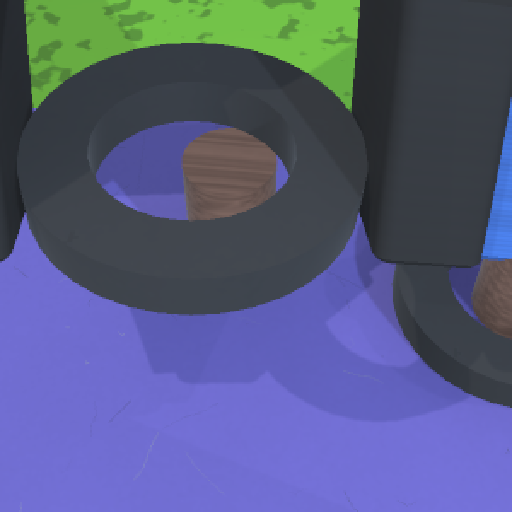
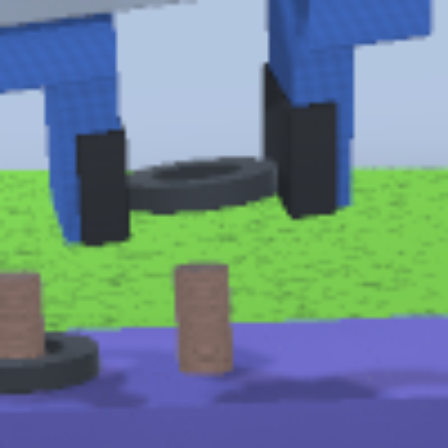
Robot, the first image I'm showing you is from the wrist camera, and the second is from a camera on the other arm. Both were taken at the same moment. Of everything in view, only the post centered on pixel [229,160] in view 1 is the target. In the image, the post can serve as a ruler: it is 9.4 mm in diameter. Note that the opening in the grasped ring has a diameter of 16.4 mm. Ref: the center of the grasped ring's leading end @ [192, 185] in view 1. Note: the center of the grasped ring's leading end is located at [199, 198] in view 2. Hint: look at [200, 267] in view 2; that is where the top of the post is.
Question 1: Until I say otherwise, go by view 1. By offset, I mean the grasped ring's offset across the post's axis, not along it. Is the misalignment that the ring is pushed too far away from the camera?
No
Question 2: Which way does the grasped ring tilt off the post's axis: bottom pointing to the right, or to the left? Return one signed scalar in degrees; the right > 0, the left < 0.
-3
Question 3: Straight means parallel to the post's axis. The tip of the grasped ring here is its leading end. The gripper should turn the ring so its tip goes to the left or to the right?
So the tip goes to the right.
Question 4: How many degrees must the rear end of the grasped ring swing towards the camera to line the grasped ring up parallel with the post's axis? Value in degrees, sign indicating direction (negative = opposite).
1
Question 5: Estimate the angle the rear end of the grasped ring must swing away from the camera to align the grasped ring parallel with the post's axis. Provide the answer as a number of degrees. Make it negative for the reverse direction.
-1
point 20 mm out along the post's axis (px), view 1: [221, 2]
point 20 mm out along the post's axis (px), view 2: [193, 150]
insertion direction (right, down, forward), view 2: [0.07, 0.99, 0.08]
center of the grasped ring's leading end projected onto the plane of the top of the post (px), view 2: [202, 254]
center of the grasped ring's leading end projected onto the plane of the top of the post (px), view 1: [198, 257]
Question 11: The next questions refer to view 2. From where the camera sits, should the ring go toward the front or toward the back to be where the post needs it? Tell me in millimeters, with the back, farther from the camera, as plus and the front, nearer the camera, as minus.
-12.9 mm
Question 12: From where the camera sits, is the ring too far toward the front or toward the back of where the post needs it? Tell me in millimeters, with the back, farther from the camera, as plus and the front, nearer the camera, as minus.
+12.9 mm
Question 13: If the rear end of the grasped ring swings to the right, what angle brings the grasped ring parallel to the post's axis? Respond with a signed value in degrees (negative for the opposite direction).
3
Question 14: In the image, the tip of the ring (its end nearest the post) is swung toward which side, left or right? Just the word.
right
